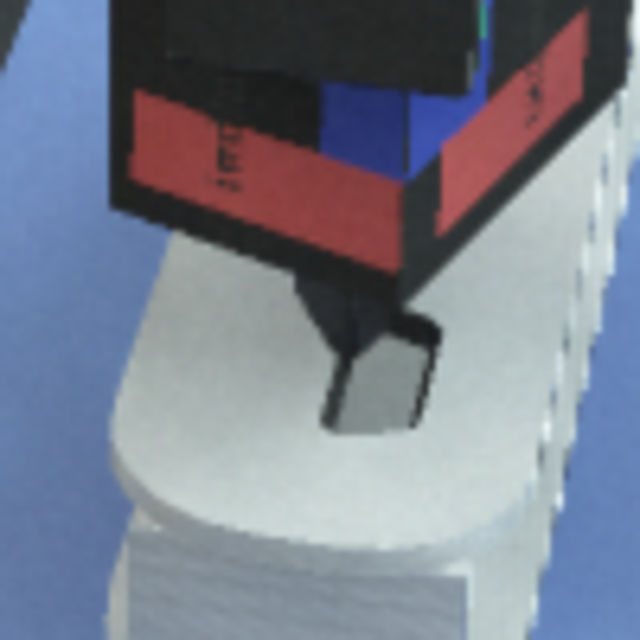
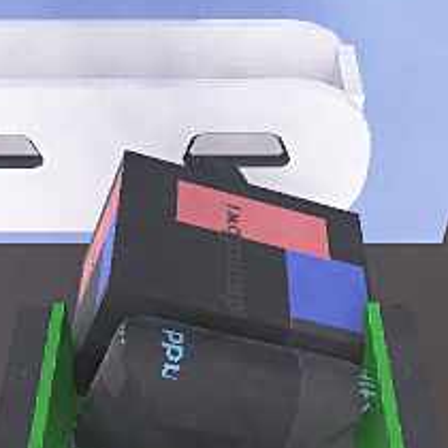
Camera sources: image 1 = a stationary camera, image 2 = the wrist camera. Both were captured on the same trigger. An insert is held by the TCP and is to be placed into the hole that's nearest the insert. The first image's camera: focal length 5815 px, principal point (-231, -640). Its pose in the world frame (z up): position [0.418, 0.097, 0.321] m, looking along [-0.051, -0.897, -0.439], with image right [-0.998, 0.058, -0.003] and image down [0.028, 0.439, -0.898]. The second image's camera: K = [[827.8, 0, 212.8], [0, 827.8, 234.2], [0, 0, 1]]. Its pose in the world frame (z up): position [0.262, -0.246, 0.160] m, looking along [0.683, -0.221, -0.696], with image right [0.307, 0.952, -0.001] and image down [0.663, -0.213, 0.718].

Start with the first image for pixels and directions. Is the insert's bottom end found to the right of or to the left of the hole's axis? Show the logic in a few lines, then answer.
Tip at (364, 336), hole at (384, 369)
Gap along the axis ≈ 0.6 mm
Pushed straight in, it lands at (364, 342)
Its miss has a component of 21.1 px left
Scale that way ≈ 12.93 px/mm
Offset = 21.1 / 12.93 = 1.6 mm
=> left
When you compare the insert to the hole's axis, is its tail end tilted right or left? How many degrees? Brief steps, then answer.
Tip at (364, 336)
20 mm back along its center line: (372, 118)
If it were straight, that would be at (375, 120)
The difference has a component of 3.3 px left
At about 13.14 px/mm, that's 3.3 / 13.14 = 0.3 mm
Its tail end leans asin(0.3 / 20) = 1° that way, so its tip points right
=> left, 1°
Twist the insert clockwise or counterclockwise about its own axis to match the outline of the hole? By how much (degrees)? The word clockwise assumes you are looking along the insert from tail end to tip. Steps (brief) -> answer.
Across its tip, its midline runs from (352, 331) to (376, 340)
Matched to the hole, that would run from (351, 334) to (378, 337)
So it's rolled about 20° clockwise
=> counterclockwise, 20°
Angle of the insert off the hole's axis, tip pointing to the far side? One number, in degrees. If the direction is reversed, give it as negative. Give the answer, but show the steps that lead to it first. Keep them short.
If it were straight, the insert would be seen about 55° from end-on
It's seen about 55° from end-on
Its tail end leans 55 - 55 = 0°
=> 0
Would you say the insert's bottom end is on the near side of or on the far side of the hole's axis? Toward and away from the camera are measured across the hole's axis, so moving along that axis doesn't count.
far side
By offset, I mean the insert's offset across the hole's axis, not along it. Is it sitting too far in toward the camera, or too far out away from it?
Too far out away from it
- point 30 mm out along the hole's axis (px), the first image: (401, 41)
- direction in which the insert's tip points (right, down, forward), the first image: [0.01, 0.90, 0.43]
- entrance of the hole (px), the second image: (236, 151)
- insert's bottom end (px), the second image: (217, 162)
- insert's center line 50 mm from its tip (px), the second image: (215, 419)
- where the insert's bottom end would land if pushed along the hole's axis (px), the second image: (217, 160)
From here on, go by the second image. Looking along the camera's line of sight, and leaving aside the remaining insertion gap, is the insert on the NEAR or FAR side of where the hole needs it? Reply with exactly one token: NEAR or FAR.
FAR
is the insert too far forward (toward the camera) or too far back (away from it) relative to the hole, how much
too far back, 2.0 mm
